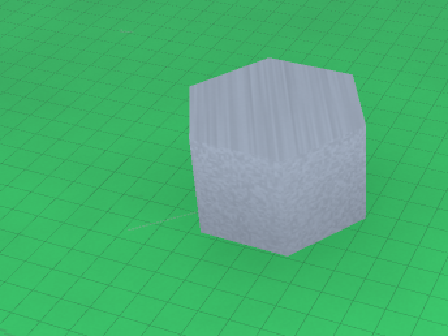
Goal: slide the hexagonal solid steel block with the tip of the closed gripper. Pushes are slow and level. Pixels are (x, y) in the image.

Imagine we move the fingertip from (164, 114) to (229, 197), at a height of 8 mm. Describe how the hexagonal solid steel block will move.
It slides, and turns counterclockwise by about 45° (seen from above).
